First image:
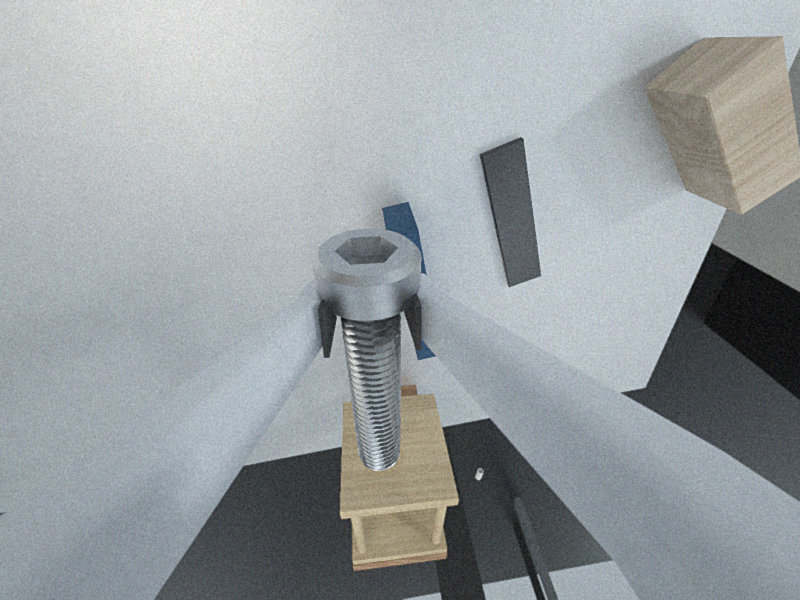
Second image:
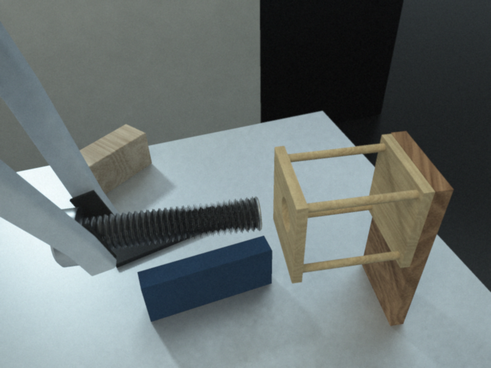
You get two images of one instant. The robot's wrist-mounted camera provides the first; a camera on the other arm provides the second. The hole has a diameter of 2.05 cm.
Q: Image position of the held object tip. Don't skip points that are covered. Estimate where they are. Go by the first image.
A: [379, 451]

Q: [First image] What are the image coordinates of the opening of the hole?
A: [383, 457]

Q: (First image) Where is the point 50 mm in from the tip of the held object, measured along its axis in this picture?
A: [375, 383]

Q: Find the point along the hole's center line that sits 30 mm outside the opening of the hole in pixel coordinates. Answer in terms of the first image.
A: [380, 423]

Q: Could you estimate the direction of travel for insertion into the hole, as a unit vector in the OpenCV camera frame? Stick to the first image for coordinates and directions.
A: [0.01, 0.80, 0.60]

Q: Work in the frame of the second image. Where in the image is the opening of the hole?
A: [285, 214]

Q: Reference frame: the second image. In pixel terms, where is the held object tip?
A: [259, 213]

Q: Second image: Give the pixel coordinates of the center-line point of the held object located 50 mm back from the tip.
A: [168, 224]

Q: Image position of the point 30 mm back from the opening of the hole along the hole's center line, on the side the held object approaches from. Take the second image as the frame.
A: [233, 221]

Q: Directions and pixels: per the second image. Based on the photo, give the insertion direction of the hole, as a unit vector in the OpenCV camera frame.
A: [0.99, -0.12, 0.10]

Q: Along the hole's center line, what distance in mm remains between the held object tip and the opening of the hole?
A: 15.5 mm

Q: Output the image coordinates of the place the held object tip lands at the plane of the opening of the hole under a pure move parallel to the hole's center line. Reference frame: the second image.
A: [286, 209]

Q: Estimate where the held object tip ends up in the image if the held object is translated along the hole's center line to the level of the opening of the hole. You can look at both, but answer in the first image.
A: [380, 467]

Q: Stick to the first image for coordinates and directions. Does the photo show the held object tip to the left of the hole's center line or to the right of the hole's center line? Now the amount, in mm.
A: left, 1.4 mm

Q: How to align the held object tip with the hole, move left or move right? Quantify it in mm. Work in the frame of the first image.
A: right, 1.4 mm

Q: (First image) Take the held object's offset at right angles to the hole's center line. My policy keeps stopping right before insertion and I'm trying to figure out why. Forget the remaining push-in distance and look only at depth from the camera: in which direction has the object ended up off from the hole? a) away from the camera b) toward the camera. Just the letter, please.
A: b

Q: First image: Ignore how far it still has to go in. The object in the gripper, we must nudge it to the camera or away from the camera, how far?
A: Away from the camera, 5.1 mm.

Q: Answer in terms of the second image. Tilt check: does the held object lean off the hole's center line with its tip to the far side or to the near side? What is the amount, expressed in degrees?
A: 0°
